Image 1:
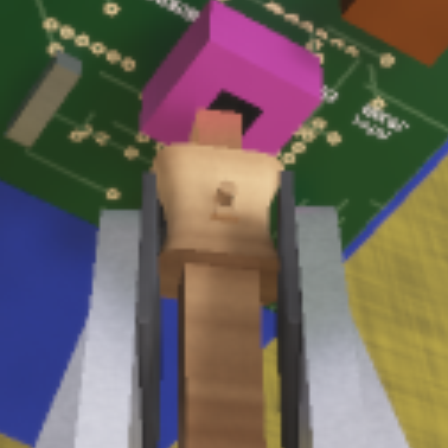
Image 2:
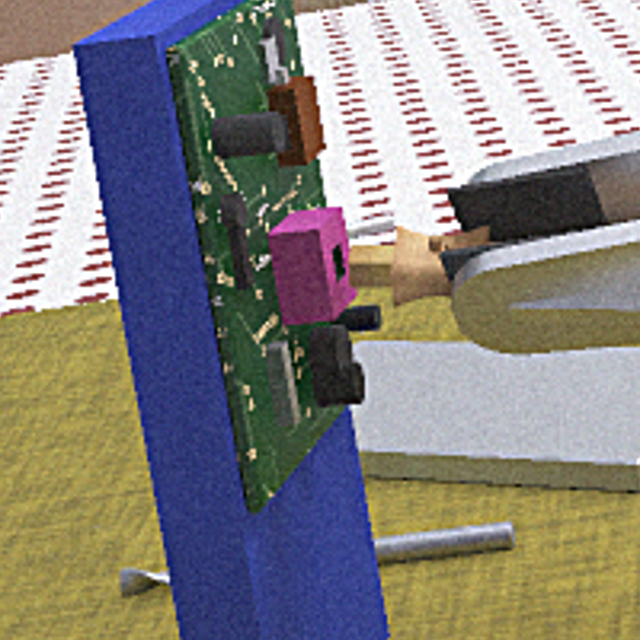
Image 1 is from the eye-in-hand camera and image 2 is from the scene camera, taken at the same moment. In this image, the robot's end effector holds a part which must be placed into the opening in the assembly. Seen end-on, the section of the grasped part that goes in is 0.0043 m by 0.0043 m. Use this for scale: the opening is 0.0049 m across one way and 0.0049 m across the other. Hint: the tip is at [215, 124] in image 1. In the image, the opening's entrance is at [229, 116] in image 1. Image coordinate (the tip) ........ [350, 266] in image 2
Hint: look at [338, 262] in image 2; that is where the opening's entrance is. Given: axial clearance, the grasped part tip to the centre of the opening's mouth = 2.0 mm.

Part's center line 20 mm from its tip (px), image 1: [218, 288]
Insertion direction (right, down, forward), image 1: [0.07, -0.68, 0.73]
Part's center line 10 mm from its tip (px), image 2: [422, 266]
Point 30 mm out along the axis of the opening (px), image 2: [547, 238]
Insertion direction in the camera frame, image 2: [-0.98, 0.12, 0.16]
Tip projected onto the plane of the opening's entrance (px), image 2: [336, 267]
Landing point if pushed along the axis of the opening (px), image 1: [215, 112]
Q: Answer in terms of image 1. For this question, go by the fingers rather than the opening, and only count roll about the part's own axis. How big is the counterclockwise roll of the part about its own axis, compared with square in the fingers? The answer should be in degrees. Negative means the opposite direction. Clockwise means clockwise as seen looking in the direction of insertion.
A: -12
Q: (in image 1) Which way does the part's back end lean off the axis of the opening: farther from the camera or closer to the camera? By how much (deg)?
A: 11° farther
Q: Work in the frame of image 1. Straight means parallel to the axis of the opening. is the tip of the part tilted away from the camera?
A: no
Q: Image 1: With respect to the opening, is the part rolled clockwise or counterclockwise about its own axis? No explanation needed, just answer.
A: Counterclockwise
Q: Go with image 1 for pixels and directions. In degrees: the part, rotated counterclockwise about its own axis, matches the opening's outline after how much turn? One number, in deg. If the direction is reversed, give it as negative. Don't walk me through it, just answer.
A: -21
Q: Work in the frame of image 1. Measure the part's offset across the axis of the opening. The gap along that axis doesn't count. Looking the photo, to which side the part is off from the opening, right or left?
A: Left
